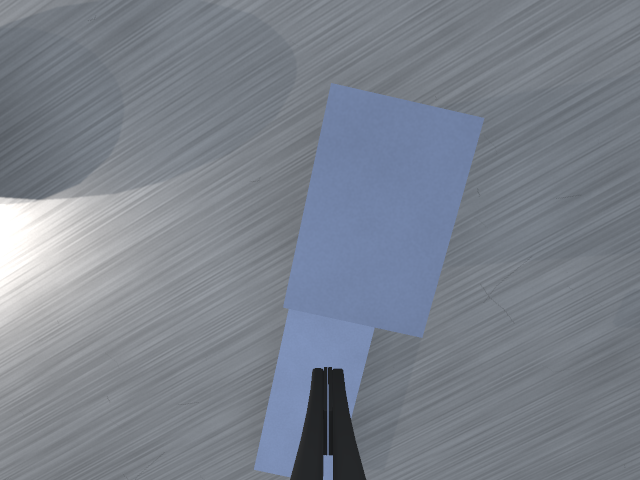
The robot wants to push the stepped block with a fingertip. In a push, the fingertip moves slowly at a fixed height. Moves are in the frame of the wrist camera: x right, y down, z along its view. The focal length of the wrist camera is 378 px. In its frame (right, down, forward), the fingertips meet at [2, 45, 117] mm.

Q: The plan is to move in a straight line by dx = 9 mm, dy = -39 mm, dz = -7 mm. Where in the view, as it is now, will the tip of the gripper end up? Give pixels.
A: [360, 261]

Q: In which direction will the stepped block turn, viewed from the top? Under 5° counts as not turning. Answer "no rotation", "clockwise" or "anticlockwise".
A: no rotation

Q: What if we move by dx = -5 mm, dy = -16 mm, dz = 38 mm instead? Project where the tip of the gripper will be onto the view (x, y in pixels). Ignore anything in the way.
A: [313, 311]

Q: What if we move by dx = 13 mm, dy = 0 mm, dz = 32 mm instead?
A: [359, 355]

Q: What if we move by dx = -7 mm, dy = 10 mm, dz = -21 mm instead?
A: [300, 459]
